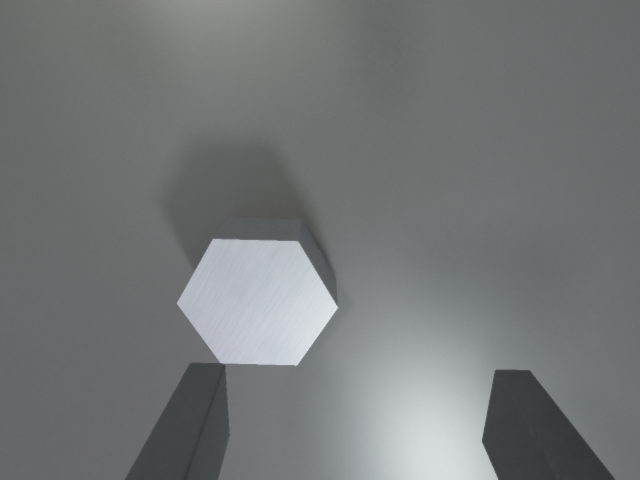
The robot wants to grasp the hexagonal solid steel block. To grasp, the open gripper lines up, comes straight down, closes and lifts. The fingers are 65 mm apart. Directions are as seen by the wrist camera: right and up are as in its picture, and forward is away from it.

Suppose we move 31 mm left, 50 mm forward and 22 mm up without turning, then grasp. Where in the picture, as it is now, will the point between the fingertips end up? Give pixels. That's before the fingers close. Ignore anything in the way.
(259, 291)

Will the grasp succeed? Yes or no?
Yes

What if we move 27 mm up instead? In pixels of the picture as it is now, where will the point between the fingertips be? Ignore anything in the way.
(357, 297)

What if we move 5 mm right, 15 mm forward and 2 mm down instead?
(371, 391)

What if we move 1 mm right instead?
(361, 404)
